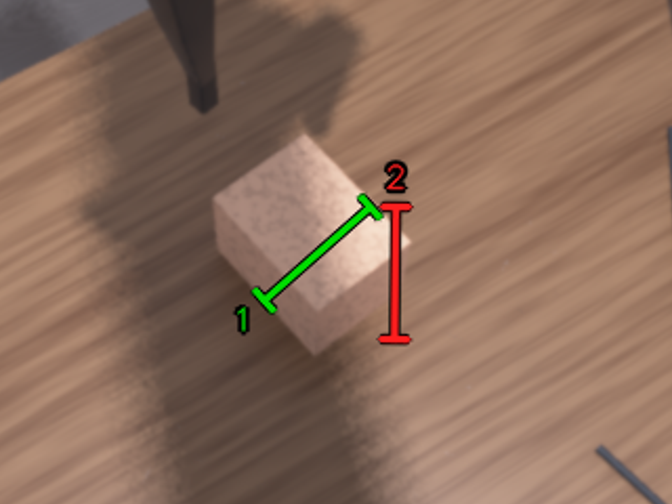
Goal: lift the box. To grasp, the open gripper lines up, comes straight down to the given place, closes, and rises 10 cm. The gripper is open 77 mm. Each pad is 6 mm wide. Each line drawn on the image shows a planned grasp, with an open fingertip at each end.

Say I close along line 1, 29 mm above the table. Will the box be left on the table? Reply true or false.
false
